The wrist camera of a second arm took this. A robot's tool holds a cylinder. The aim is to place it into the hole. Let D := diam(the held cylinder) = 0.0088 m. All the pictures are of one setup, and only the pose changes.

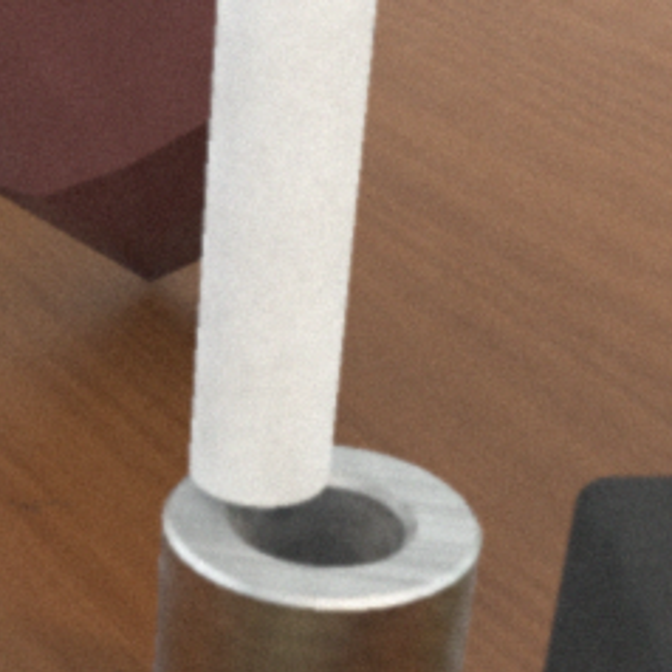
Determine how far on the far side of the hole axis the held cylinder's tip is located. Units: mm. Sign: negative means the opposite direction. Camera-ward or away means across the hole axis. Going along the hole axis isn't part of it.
4.9
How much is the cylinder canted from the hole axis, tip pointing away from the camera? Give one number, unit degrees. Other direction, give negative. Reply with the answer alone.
0.0
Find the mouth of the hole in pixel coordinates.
x=321, y=517

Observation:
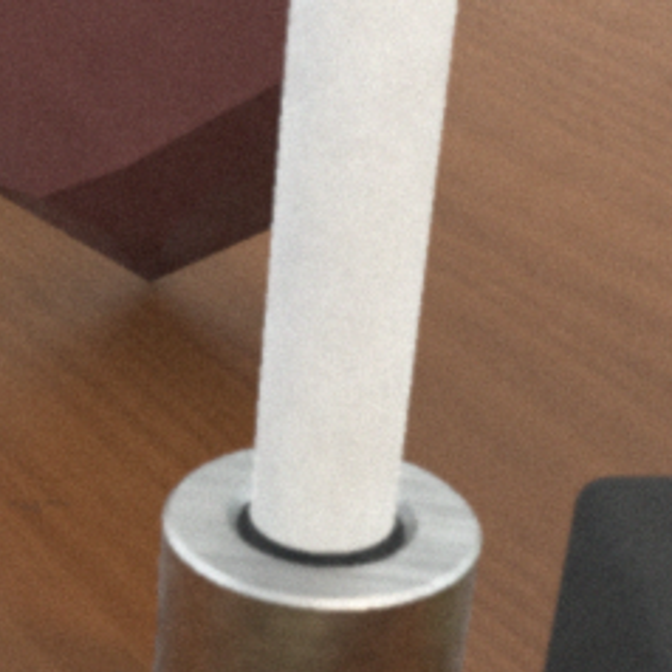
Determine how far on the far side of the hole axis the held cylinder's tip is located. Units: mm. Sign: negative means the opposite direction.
0.0
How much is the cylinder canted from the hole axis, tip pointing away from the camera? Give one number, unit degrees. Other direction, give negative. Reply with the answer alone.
0.0
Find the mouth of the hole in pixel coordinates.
x=321, y=517

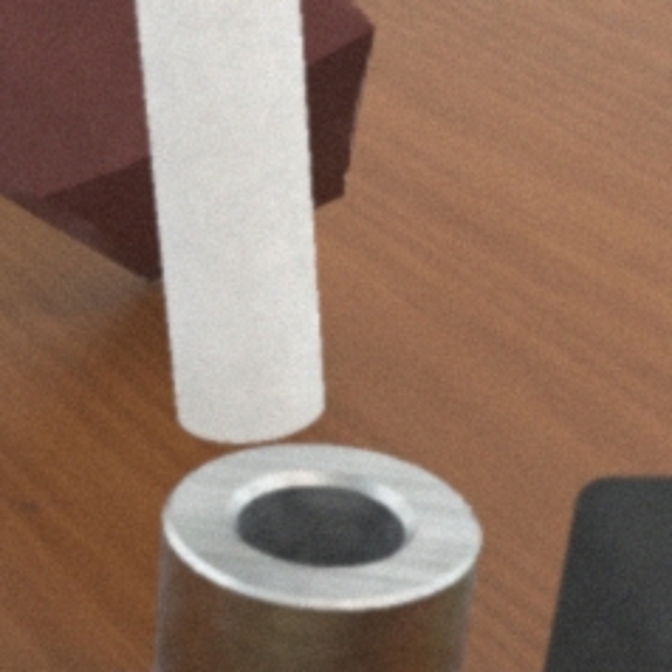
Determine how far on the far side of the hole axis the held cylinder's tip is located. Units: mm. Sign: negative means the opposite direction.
0.7
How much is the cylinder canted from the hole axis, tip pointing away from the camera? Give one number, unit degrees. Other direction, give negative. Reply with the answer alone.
-0.2
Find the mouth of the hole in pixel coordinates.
x=321, y=517

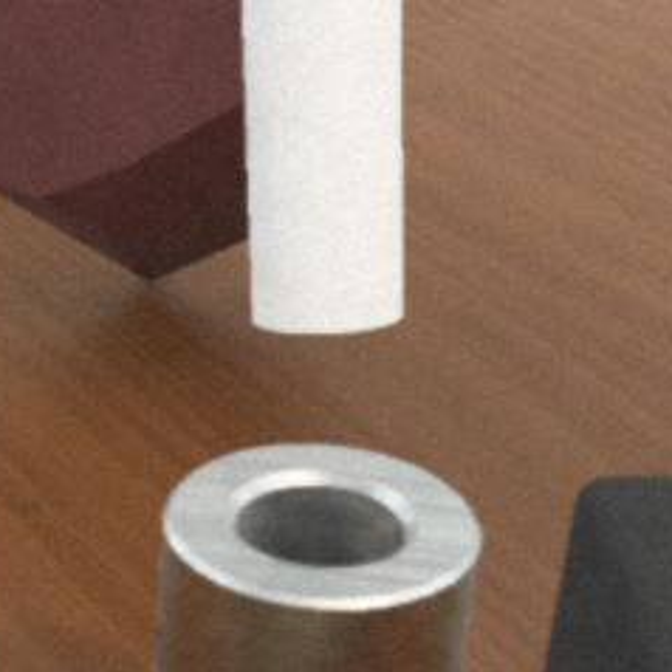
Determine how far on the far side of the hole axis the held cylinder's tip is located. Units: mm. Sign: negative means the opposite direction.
1.4
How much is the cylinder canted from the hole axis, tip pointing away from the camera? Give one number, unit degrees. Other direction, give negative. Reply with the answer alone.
-13.0
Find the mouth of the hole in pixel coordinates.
x=321, y=517

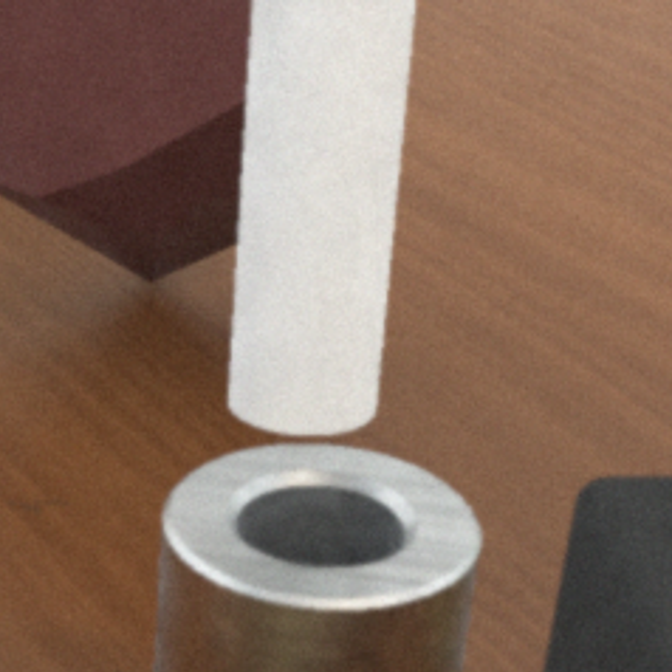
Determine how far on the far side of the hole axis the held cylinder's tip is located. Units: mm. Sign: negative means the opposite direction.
0.1
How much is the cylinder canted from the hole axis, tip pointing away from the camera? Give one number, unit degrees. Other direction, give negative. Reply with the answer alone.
-3.9
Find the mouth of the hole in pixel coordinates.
x=321, y=517

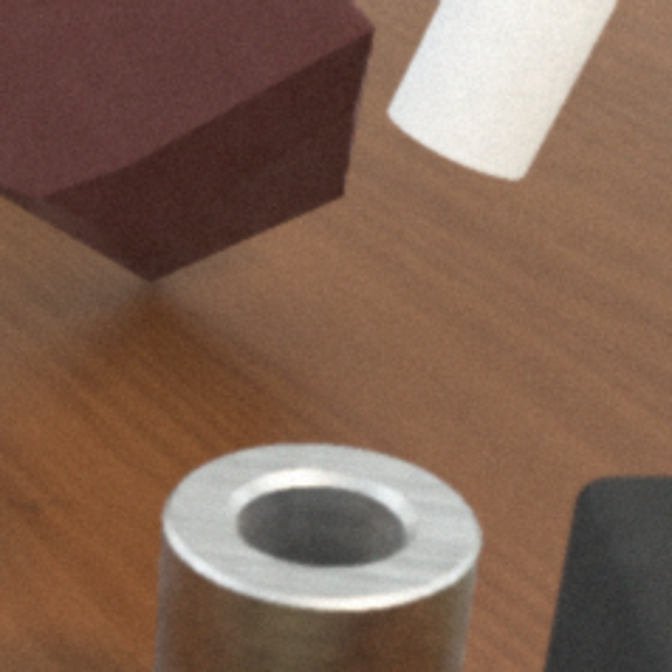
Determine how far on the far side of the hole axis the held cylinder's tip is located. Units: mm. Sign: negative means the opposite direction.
7.1
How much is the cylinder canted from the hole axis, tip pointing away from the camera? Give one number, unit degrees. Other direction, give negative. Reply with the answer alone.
-7.1
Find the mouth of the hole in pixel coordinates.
x=321, y=517

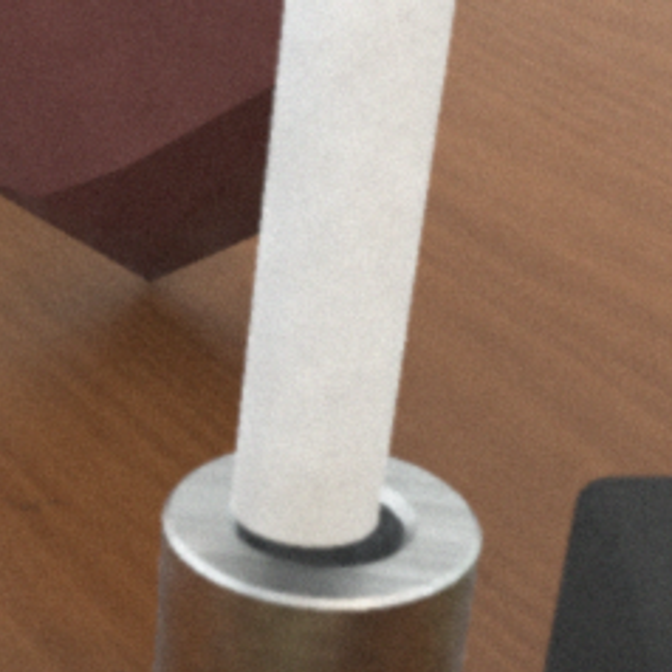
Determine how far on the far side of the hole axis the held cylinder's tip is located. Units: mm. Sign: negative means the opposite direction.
-3.7
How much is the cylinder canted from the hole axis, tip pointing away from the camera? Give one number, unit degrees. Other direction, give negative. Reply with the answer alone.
-2.9
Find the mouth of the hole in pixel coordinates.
x=321, y=517

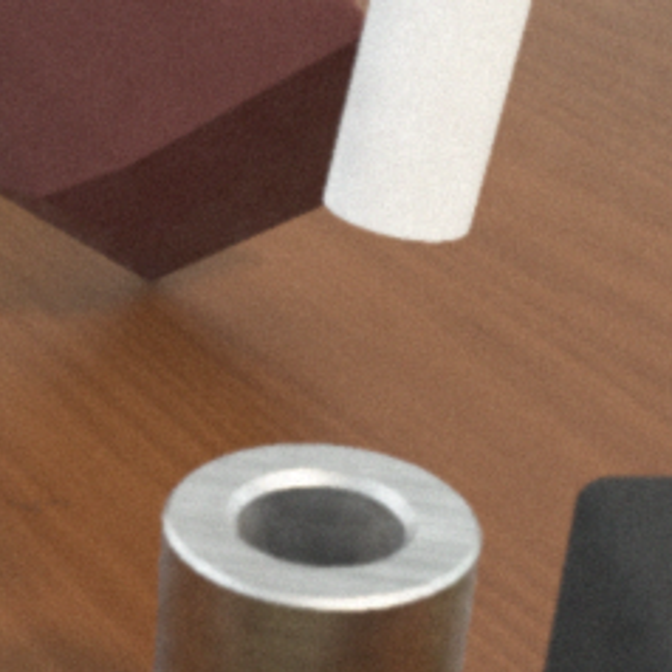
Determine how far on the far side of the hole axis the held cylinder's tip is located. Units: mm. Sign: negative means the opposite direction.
7.2
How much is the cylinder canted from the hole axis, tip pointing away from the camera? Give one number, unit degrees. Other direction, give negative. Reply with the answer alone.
-5.0
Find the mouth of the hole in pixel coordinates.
x=321, y=517
